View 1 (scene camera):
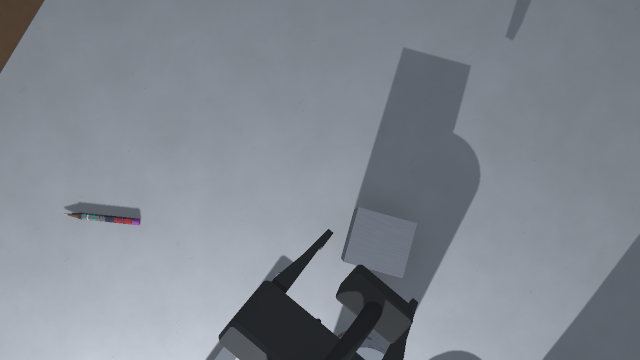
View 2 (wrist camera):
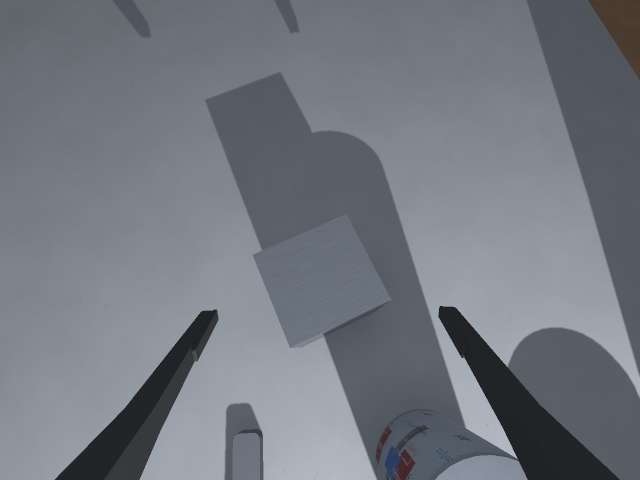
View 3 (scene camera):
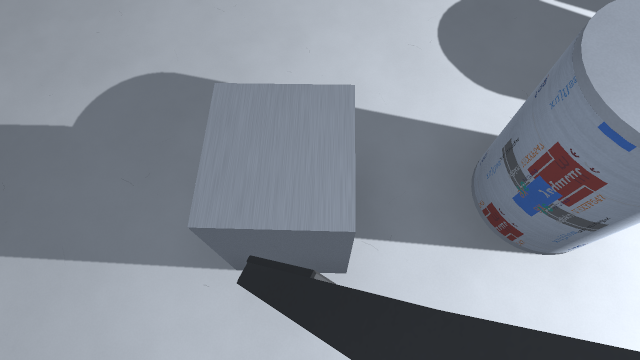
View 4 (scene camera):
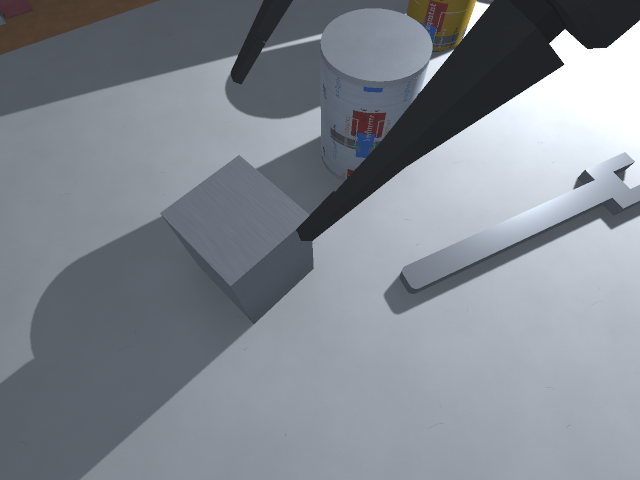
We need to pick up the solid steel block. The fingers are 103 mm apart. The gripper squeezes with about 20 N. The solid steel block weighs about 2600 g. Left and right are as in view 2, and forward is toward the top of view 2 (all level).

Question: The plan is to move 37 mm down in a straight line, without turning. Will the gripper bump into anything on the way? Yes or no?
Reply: No
